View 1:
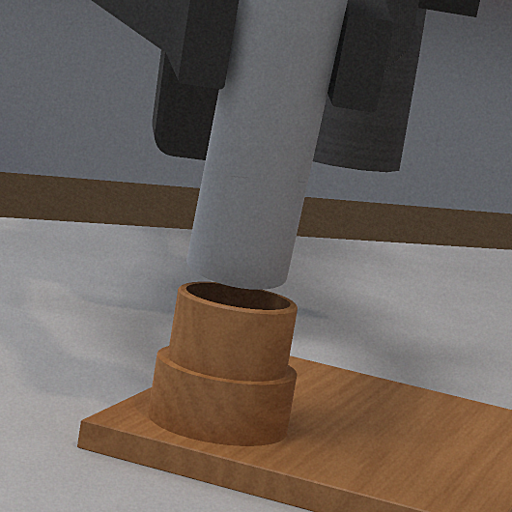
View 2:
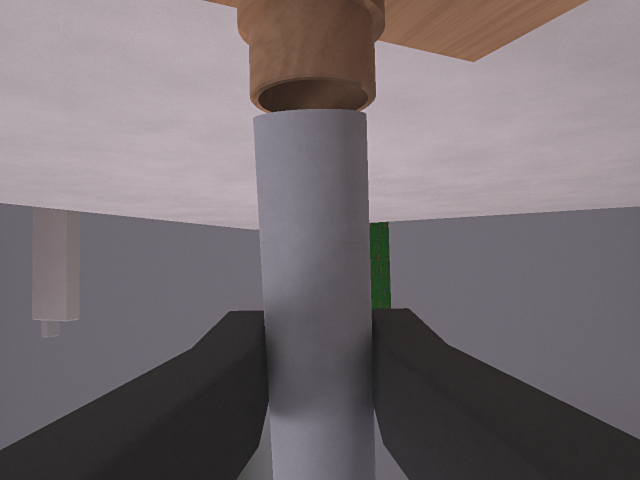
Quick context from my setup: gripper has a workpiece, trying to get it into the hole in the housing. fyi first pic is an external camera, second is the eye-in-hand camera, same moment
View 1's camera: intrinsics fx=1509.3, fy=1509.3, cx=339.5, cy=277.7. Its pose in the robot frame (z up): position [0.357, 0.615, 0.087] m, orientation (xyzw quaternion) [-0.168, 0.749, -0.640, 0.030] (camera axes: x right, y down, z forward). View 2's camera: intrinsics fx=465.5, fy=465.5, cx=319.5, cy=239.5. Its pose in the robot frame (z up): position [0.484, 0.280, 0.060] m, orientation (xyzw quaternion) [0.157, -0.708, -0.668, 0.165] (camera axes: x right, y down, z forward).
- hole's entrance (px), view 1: (238, 296)
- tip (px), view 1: (236, 268)
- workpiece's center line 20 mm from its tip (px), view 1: (257, 168)
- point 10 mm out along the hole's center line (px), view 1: (246, 244)
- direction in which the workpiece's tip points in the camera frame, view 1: [-0.21, 0.91, 0.35]
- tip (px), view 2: (309, 117)
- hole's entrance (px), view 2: (313, 101)
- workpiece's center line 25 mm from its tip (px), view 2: (315, 262)
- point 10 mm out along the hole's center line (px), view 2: (314, 156)
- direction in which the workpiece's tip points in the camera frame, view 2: [-0.04, -0.99, -0.13]
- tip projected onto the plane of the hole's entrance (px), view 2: (309, 92)
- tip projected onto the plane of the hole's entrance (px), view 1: (233, 290)

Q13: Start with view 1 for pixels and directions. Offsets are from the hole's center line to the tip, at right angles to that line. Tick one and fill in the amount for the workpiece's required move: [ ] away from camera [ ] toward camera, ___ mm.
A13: Toward camera, 4.2 mm

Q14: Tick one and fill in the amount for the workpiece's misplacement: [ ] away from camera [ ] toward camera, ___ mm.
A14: Away from camera, 4.2 mm

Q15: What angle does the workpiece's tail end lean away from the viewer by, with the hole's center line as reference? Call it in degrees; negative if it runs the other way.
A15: -10

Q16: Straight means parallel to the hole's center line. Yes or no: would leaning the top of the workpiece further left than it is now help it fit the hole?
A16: yes

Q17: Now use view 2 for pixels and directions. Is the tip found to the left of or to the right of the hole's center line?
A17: left

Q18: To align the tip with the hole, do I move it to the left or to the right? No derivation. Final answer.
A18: right

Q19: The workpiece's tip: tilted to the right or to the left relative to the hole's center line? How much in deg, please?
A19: left, 1°
